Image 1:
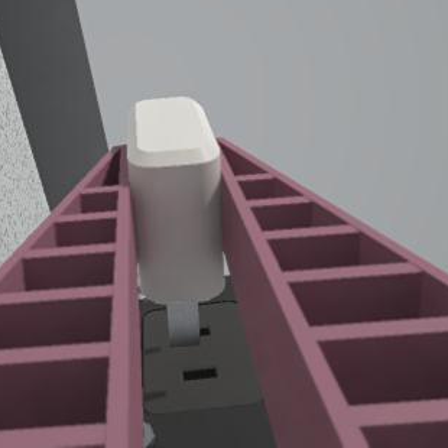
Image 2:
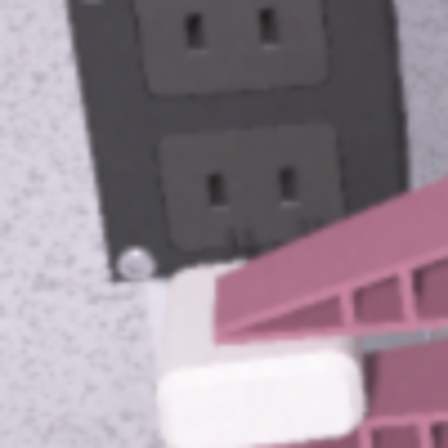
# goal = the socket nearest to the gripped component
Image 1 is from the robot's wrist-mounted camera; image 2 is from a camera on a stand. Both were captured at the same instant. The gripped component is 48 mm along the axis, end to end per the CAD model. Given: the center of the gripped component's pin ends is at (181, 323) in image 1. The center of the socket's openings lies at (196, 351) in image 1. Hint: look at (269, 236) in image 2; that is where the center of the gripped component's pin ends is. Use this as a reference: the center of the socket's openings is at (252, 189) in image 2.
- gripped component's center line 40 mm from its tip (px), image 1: (170, 160)
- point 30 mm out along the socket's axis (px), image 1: (178, 241)
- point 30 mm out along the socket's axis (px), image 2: (244, 299)
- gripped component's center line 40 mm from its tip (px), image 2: (262, 377)
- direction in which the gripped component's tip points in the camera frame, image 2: [-0.11, -0.38, 0.92]
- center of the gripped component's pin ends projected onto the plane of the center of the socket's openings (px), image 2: (271, 197)
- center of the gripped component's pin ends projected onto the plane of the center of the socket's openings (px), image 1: (188, 362)

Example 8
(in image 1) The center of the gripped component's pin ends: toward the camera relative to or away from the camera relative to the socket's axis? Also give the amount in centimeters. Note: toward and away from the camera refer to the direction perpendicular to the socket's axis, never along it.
toward, 0.30 cm

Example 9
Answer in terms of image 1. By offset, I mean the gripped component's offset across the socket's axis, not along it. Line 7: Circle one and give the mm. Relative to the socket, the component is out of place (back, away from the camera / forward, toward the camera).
Forward, toward the camera, 3.0 mm

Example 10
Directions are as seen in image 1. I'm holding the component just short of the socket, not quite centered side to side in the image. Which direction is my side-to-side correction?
Rightward.

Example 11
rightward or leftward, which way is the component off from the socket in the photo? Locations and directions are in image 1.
leftward

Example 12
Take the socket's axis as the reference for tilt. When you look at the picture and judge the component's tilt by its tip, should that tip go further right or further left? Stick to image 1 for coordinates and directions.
The tip should go further right.
